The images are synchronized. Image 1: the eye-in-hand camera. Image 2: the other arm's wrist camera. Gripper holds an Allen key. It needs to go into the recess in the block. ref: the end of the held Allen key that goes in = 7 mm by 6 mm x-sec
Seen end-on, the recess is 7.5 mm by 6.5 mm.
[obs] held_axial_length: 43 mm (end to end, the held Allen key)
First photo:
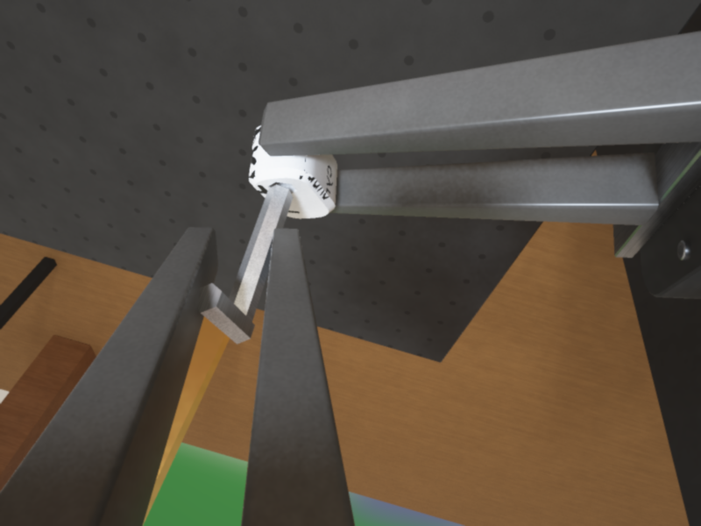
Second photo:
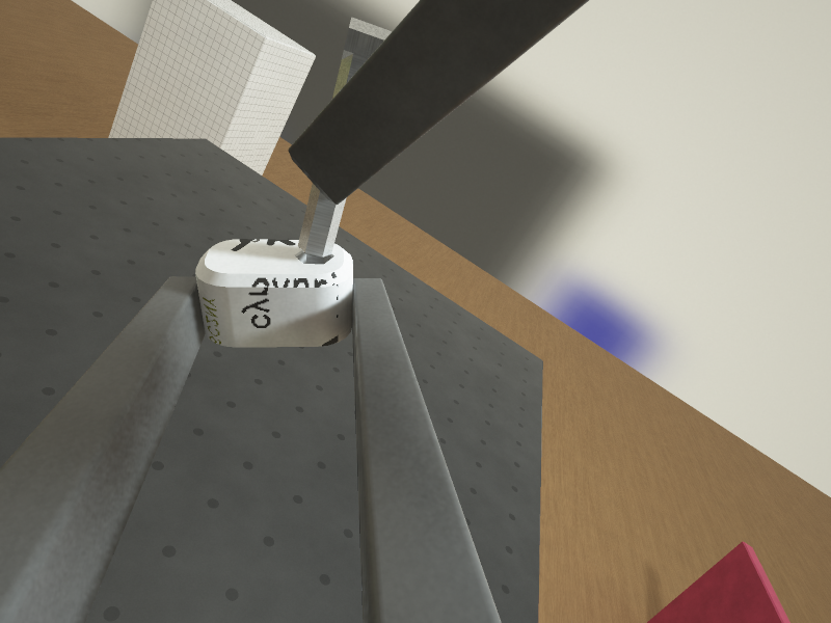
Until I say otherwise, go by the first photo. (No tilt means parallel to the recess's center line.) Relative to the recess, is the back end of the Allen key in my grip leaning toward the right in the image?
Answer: No

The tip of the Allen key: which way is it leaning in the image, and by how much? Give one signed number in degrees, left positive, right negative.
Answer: -11°

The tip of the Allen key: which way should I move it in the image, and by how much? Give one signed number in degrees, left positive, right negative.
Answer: 11°

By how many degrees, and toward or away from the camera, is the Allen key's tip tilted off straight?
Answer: 10 degrees, away from the camera.

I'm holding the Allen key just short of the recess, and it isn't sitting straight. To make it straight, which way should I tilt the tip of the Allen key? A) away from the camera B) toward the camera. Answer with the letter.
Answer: B
